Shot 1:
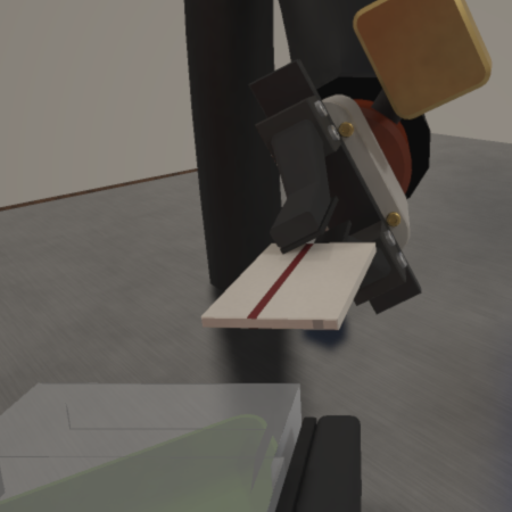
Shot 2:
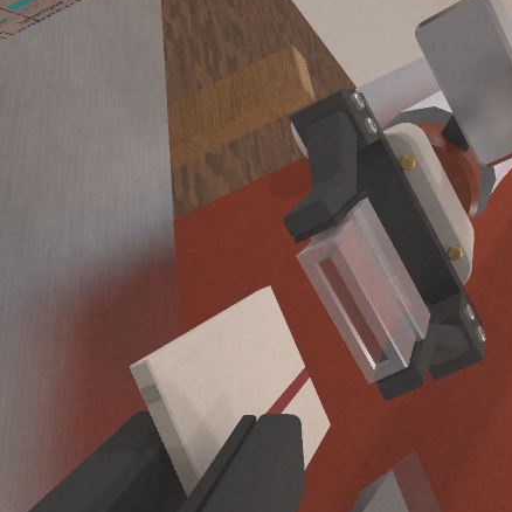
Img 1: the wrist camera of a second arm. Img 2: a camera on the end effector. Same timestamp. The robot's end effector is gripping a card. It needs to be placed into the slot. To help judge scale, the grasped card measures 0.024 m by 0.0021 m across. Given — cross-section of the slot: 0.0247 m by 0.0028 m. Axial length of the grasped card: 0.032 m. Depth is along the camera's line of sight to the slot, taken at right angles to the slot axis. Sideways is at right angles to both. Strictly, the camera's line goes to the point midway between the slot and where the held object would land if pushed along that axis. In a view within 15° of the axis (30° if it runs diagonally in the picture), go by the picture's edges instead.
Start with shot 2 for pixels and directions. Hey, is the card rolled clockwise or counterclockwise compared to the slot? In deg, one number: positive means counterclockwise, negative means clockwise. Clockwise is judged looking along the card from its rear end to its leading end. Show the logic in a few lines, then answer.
Across its leading end, its midline runs from [264, 287] to [324, 426]
Matched to the slot, that would run from [260, 289] to [329, 425]
So it's rolled about 3° clockwise
Final answer: -3
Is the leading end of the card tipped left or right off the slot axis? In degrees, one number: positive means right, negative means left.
4
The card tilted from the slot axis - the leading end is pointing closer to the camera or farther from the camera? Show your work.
Leading end at [294, 357]
30 mm back along its center line: [196, 462]
If it were straight, that would be at [197, 501]
The difference has a component of 31.8 px closer to the camera
At about 8.29 px/mm, that's 31.8 / 8.29 = 3.8 mm
Its rear end leans asin(3.8 / 30) = 7° that way, so its leading end points farther from the camera
Final answer: farther
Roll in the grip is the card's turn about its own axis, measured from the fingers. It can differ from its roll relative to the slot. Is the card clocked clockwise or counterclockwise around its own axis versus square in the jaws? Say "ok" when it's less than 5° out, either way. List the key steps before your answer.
Across its leading end, its midline runs from [264, 287] to [324, 426]
Square in the fingers, that would run from [294, 281] to [295, 432]
So it's rolled about 23° counterclockwise
Final answer: counterclockwise
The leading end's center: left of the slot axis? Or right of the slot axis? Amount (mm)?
4.6 mm left
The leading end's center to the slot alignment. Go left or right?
right
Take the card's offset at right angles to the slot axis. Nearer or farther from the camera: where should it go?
farther
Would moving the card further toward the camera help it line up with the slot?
No
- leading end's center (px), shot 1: [268, 323]
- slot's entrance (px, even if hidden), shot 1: [174, 415]
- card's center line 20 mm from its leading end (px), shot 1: [306, 270]
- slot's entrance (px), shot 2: [352, 313]
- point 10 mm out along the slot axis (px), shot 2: [339, 336]
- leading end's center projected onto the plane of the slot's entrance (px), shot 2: [337, 295]
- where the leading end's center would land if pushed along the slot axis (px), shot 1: [214, 421]
